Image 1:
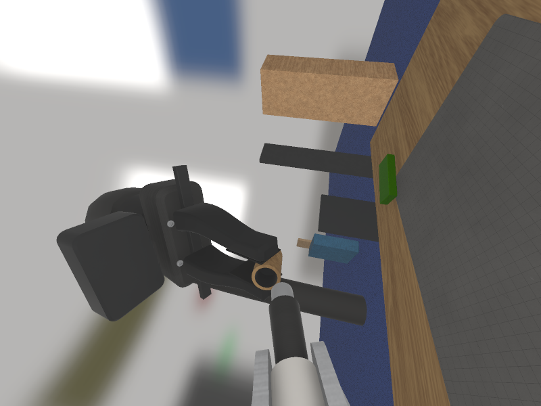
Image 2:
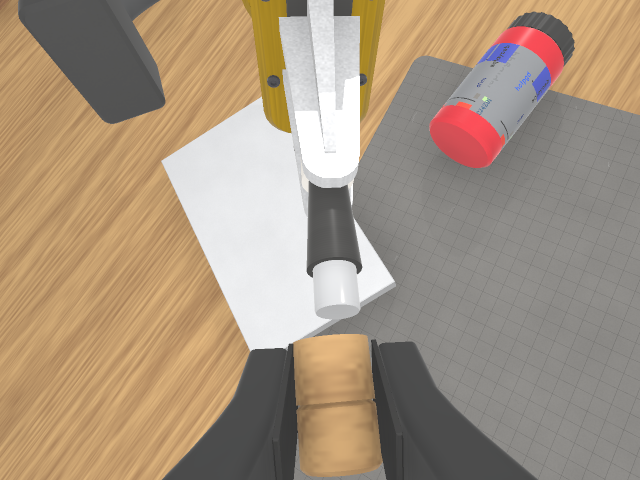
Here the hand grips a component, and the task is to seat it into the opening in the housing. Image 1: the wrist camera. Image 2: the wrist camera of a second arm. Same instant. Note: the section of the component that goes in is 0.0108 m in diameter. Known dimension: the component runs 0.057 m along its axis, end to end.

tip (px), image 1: [281, 291]
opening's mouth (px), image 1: [266, 277]
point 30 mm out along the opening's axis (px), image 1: [256, 324]
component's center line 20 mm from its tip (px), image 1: [286, 325]
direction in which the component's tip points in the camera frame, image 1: [-0.05, -0.27, 0.96]
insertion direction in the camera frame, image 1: [0.10, -0.26, 0.96]
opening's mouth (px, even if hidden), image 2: [330, 340]
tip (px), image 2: [337, 312]
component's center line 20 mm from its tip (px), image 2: [332, 238]
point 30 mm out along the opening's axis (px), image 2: [318, 210]
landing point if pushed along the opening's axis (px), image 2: [340, 344]
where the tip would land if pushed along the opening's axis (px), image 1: [282, 281]
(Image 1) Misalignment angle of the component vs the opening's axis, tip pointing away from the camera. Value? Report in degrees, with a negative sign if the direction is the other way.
0
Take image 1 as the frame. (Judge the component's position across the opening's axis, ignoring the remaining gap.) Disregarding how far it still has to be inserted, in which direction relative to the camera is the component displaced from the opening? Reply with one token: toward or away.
away
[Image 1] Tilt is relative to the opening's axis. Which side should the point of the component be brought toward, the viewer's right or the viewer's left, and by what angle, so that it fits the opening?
The viewer's right, 8°
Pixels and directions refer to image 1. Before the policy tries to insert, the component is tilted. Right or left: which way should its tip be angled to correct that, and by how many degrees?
Right, 8 degrees
